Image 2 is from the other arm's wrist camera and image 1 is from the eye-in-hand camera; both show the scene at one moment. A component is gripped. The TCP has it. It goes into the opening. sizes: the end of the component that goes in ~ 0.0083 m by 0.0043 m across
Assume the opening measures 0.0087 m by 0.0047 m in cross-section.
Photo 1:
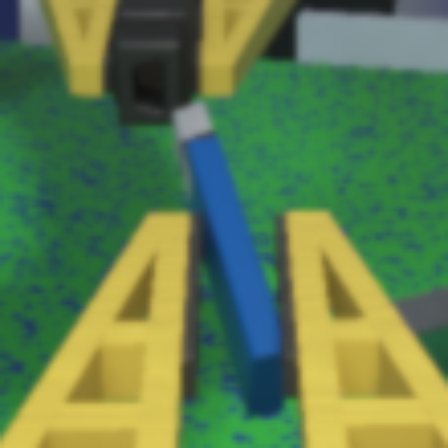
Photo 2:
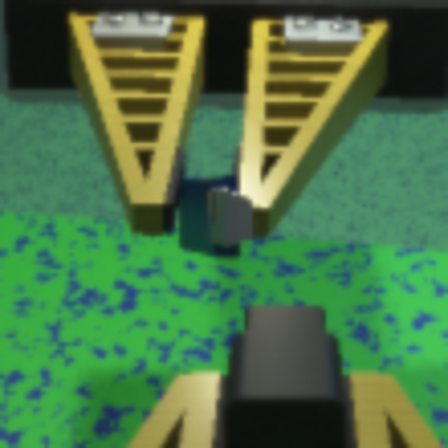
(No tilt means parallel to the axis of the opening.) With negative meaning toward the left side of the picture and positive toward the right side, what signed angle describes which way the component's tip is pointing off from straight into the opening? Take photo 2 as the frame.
+14°
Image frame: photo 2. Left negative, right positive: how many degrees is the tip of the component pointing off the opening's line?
14°
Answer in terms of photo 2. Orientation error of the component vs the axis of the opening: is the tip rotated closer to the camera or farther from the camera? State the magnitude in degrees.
closer, 23°
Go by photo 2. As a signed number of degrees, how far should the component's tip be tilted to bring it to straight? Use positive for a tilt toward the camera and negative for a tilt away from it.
-23°
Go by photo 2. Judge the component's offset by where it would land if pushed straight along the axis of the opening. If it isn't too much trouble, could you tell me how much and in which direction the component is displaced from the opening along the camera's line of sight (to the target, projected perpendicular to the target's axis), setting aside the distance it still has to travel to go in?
6.4 mm toward the camera
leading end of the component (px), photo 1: x=187, y=124
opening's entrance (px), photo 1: x=149, y=86
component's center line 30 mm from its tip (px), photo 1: x=247, y=317
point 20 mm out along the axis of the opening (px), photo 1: x=140, y=145
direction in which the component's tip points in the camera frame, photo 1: [-0.26, -0.65, 0.71]
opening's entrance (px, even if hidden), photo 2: x=285, y=353
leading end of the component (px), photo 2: x=238, y=218
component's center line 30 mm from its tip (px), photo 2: x=199, y=214
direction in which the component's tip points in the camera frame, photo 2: [0.25, -0.02, -0.97]
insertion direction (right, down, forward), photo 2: [0.00, 0.36, -0.93]
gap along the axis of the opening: 26.9 mm
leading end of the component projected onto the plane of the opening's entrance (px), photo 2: x=230, y=306
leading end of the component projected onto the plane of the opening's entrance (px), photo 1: x=193, y=46
